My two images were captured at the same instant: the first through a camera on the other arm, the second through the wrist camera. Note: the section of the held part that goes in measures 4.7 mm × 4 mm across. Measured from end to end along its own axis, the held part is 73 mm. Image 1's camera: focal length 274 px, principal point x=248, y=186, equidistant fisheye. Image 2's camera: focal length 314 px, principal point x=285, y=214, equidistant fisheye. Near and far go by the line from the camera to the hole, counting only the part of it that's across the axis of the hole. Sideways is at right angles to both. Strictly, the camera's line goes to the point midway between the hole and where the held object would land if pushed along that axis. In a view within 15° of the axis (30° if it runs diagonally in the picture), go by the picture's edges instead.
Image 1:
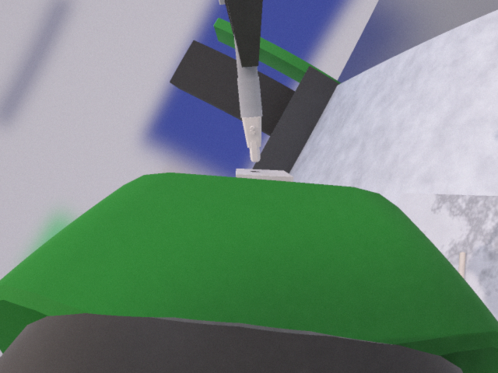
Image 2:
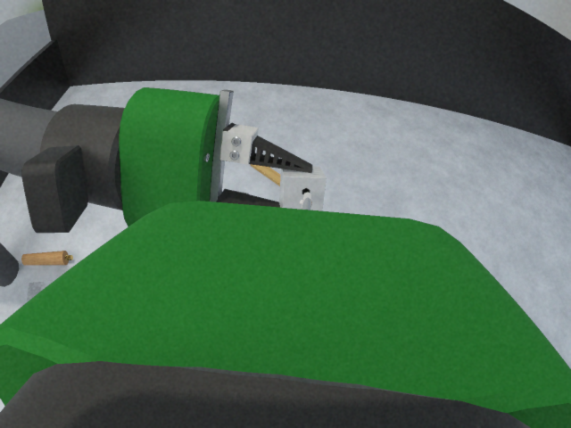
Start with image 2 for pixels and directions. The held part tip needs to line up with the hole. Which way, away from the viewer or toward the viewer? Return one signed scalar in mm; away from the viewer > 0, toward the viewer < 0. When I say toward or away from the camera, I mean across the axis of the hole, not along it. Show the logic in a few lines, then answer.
Image 2: tip at x=307, y=195, hole at x=305, y=192
Image 1: tip at x=255, y=161, hole at x=255, y=171
Let g be the gap along the axis, d the offset away from image 2's camera, and s the offset to the right in image 2
s ≈ 0.0 mm
In image 2 it looks 2.2 mm out along the axis: 0.43 g + 0.9 d = 2.2
In image 1 it looks 4.9 mm out along the axis: 0.99 g + 0.05 d + 0.09 s = 4.9
Solving: g = 4.9 mm, d = 0.1 mm
Answer: -0.1

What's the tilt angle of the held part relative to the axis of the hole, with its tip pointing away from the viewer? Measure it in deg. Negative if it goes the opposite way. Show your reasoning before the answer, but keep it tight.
Tip at x=307, y=195
20 mm back along its center line: x=306, y=206
If it were straight, that would be at x=313, y=212
The difference has a component of 7.7 px toward the viewer
At about 1.76 px/mm, that's 7.7 / 1.76 = 4.4 mm
Its rear end leans asin(4.4 / 20) = 13° that way, so its tip points away from the viewer
Answer: 13

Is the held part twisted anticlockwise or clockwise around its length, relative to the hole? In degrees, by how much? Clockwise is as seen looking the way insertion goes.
Unclear from this view: somewhere between 31° clockwise and 2° clockwise. I'd look again from closer, or from another side.

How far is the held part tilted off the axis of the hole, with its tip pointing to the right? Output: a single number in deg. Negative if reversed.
7

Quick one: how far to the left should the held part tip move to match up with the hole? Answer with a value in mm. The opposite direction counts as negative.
0.0
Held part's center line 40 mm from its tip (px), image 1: x=247, y=75
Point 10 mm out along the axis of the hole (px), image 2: x=308, y=199
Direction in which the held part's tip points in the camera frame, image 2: [0.09, -0.32, 0.94]
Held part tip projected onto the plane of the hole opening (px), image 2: x=305, y=192
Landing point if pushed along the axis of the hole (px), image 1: x=255, y=171
